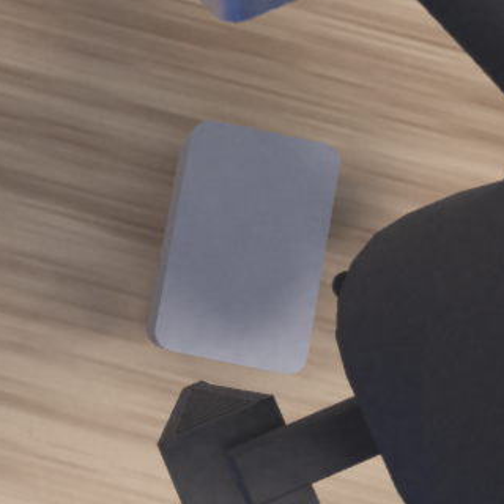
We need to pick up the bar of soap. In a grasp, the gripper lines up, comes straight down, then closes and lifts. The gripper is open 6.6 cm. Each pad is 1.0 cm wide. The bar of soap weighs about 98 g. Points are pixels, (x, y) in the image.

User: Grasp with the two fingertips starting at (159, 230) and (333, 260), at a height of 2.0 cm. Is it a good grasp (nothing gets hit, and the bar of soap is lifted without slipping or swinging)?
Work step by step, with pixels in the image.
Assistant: Way in: clear.
The fingers overlap it by 0.5 cm from their tips.
Width at the pads: 5.5 cm
Once gripped, the pads press on it head-on.
Weight: about 98 g
Center of mass: (240, 247), 0.1 cm horizontally from the middle of where it's gripped
The pads can hold that.
Answer: Yes.
